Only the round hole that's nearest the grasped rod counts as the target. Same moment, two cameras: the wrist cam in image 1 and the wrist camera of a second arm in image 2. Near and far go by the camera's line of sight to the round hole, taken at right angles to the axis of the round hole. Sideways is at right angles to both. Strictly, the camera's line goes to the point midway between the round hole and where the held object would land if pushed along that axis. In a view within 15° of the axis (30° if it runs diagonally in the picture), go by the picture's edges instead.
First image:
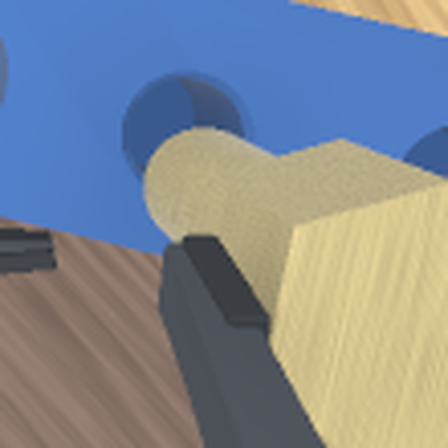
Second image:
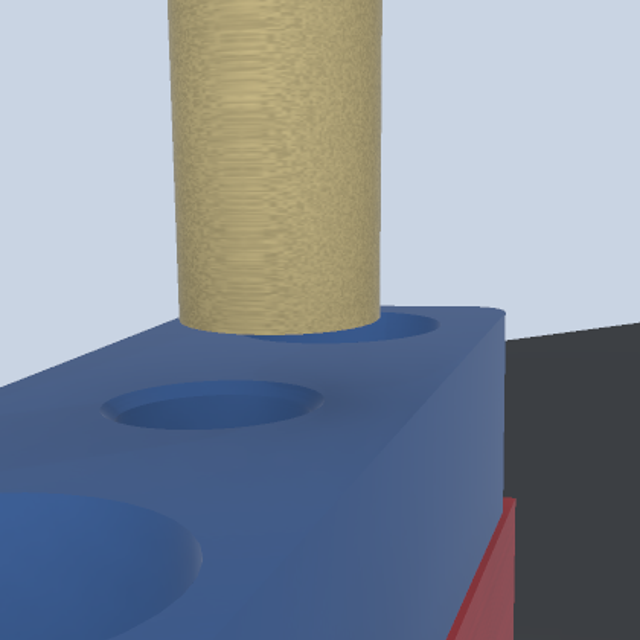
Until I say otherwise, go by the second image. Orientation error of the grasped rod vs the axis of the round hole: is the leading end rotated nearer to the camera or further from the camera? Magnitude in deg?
1 deg further

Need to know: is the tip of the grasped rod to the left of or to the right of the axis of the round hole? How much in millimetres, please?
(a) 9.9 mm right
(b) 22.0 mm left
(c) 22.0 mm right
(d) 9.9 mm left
a

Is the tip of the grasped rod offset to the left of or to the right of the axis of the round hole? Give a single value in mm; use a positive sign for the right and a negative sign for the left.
9.9

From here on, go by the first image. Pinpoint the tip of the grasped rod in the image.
(204, 188)

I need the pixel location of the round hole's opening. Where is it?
(187, 136)

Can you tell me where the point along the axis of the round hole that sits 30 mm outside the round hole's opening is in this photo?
(232, 158)

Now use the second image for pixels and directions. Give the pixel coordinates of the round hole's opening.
(212, 402)

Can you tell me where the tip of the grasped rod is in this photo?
(279, 317)

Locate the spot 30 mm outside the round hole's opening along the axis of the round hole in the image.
(201, 187)

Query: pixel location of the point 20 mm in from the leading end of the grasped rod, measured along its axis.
(277, 169)

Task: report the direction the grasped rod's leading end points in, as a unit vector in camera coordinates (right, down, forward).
[0.02, 0.96, 0.26]

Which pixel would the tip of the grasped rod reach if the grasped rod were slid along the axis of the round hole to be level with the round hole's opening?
(282, 401)

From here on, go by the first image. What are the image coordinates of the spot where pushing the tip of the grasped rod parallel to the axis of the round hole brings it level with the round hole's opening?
(188, 178)

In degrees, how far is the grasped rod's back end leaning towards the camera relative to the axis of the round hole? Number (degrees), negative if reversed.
0

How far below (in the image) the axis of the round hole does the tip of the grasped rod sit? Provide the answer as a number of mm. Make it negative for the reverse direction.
8.8

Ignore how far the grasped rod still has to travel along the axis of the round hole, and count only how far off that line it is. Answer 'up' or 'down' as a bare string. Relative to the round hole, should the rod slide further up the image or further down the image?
up
